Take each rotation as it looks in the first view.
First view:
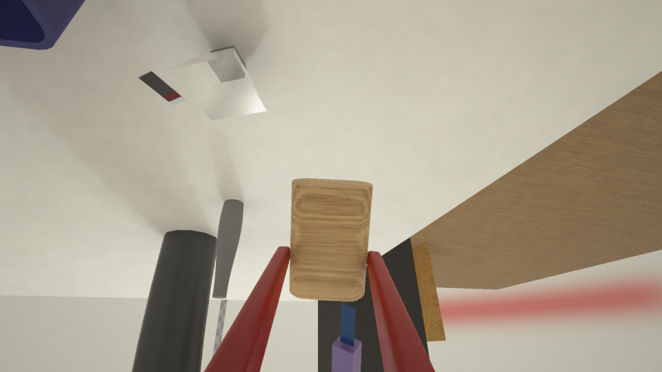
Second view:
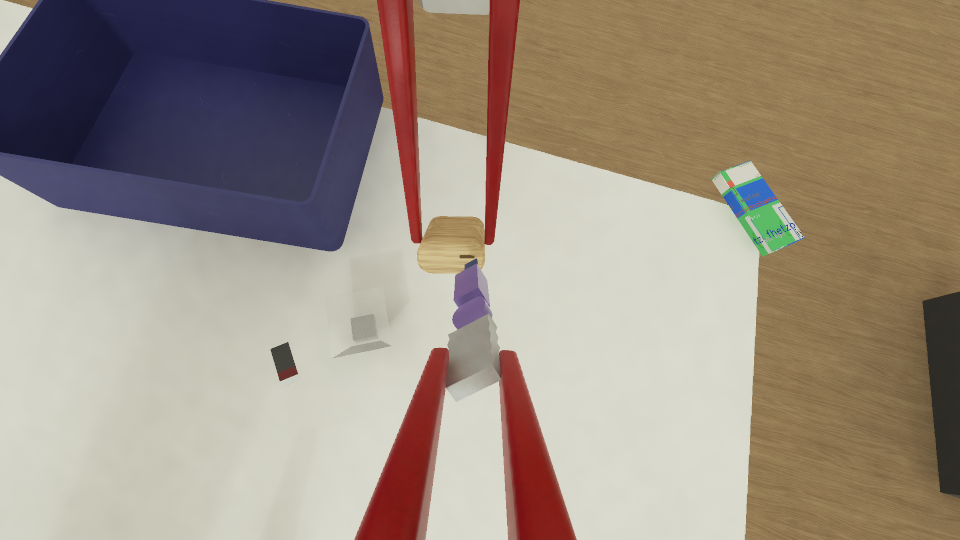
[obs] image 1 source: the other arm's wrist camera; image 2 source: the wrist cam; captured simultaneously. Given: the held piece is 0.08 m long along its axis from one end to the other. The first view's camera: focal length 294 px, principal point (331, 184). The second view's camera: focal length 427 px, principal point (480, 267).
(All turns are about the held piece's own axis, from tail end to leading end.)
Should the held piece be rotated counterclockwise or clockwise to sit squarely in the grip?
Counterclockwise
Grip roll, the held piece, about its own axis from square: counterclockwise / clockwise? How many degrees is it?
32° clockwise
